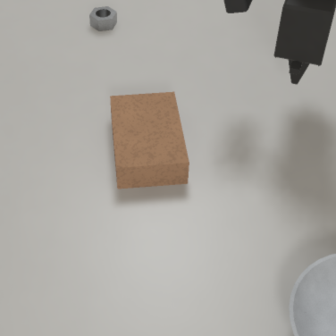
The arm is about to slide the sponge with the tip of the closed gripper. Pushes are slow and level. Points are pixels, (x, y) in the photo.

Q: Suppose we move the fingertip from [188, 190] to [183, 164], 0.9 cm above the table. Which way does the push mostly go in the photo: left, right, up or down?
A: up

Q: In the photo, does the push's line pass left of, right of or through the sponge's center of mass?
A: Right of it

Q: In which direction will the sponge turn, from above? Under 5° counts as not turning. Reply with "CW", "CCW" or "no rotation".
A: CCW
